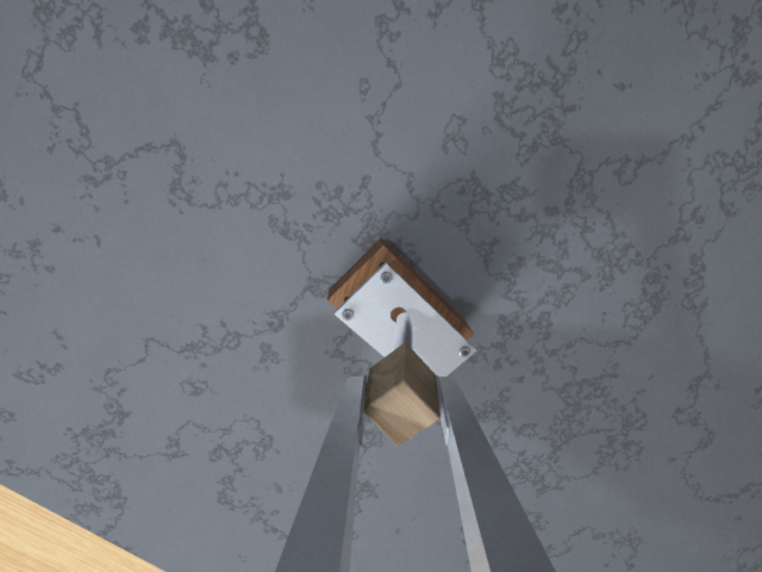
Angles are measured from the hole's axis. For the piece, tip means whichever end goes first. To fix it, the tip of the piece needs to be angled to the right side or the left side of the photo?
It needs to be angled to the left side.

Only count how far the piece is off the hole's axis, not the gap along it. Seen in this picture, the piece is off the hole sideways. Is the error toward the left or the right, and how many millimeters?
Toward the right, 2.5 mm

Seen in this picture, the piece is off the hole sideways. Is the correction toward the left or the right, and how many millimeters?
Toward the left, 2.5 mm

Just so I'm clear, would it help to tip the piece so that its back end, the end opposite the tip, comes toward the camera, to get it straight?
No

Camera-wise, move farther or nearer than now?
Farther

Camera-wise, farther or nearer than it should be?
Nearer
